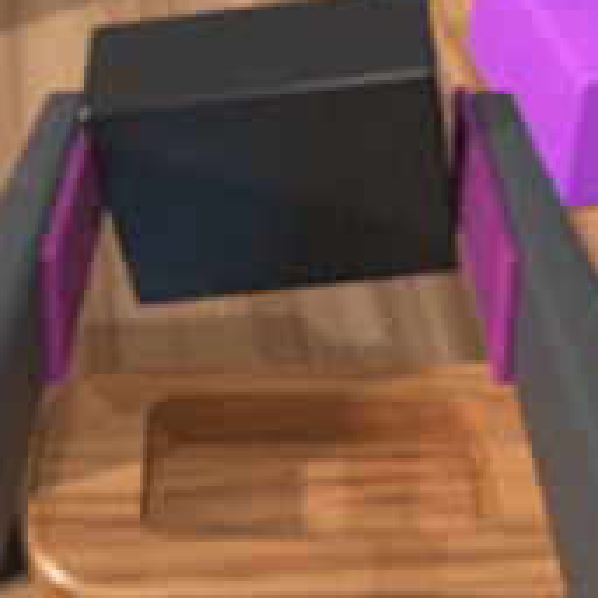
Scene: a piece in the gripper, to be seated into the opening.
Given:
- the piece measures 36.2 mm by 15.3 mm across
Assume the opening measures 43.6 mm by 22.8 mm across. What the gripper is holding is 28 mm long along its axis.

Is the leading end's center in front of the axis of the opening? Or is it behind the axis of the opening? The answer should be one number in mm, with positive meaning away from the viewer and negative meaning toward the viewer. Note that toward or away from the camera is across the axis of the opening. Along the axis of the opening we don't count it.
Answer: 4.5
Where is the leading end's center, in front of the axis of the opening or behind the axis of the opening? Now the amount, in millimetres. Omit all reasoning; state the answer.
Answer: 4.5 mm behind
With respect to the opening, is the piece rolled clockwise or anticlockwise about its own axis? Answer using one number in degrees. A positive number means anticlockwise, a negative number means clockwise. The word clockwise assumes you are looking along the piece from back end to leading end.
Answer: -1
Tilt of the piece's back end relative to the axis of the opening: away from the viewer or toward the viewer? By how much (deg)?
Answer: 1 deg away
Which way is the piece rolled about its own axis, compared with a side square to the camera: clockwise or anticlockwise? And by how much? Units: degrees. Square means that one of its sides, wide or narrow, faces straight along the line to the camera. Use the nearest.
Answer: 8 deg clockwise
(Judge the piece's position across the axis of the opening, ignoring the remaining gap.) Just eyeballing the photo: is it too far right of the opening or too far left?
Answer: It's too far left.
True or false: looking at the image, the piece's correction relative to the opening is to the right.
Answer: True
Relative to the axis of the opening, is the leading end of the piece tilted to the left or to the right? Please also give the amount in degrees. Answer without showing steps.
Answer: 9 deg right
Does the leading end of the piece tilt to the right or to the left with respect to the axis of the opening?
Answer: Right
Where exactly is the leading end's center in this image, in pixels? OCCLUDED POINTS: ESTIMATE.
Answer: [297, 243]
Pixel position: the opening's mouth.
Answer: [317, 461]
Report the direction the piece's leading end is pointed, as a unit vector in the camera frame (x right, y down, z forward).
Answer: [0.16, 0.76, 0.63]
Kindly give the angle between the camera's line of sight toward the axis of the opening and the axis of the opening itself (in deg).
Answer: 38
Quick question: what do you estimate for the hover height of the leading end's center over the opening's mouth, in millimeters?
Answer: 33.6
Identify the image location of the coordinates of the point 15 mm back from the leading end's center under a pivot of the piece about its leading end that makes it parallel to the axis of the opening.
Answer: [298, 144]
